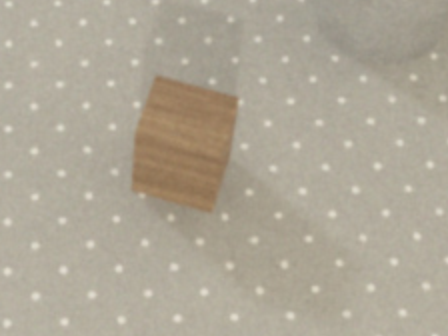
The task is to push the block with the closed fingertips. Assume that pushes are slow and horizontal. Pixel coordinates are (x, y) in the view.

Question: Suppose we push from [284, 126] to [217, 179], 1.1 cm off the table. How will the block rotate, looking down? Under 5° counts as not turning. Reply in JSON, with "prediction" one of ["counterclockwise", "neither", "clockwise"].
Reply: {"prediction": "clockwise"}

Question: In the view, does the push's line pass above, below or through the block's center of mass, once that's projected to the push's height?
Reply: Below it

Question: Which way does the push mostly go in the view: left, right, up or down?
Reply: left
